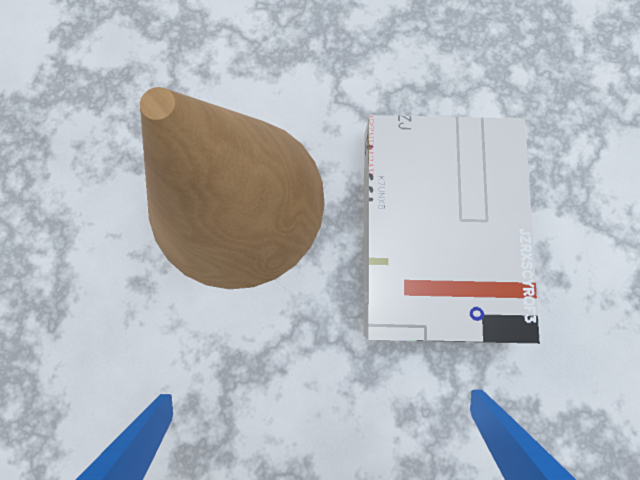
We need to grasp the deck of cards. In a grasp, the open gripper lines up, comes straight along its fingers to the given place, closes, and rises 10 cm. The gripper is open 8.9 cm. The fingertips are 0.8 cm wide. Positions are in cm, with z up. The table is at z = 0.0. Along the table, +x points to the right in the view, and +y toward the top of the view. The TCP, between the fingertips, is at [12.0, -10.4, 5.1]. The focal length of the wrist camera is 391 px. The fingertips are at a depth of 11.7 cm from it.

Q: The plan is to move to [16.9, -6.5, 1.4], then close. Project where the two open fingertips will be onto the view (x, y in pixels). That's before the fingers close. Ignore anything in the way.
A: [333, 279] and [551, 277]

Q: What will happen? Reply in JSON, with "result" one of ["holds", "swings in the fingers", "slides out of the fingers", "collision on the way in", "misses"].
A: {"result": "holds"}

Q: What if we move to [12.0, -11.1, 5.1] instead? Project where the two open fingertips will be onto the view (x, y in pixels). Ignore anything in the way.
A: [171, 431] and [472, 427]

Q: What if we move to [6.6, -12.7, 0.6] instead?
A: [78, 436] and [299, 433]
